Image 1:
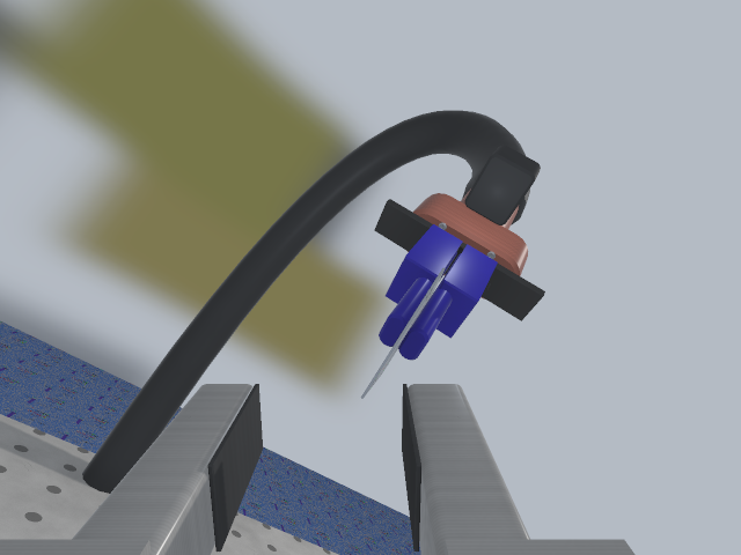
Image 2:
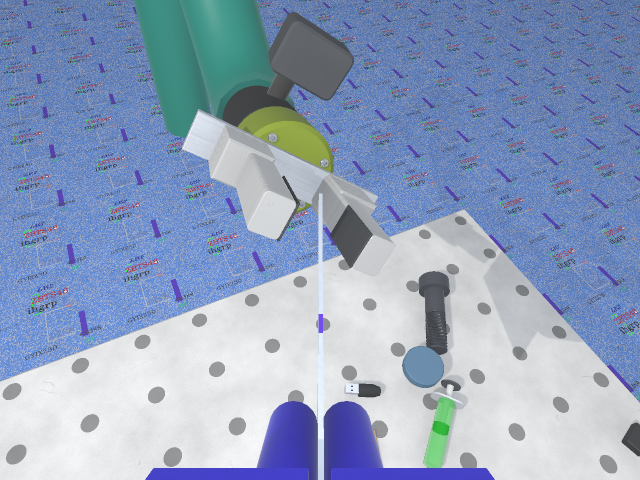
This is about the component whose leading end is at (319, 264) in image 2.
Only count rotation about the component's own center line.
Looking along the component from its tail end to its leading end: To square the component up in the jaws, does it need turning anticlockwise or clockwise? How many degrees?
0 degrees
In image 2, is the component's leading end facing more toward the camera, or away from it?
away
